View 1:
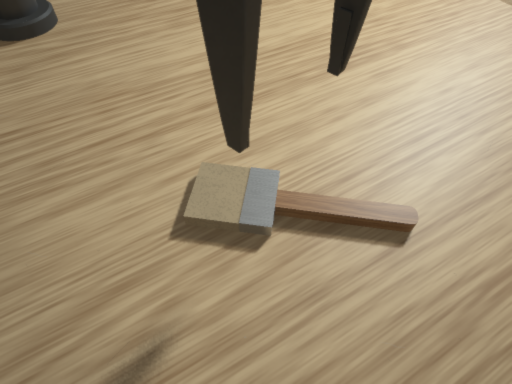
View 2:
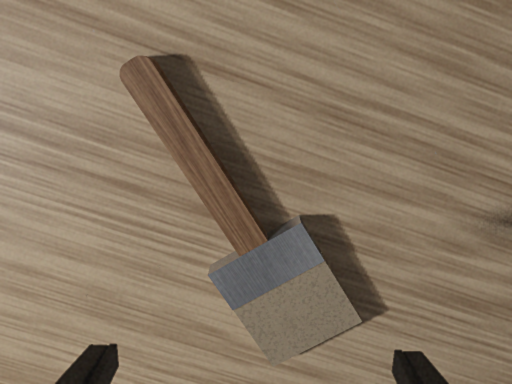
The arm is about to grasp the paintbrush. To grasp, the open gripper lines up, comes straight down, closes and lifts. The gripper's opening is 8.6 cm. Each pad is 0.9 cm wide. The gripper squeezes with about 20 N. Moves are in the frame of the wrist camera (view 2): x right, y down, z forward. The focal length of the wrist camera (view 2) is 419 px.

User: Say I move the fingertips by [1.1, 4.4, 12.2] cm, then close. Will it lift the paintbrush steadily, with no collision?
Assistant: No
